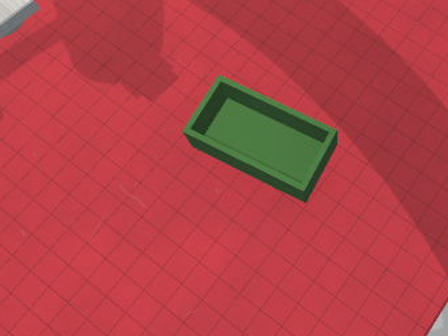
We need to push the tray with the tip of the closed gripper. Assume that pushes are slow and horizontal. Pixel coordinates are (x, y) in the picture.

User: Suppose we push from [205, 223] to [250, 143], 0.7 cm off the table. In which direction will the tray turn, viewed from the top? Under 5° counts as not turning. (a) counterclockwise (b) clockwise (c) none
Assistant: b
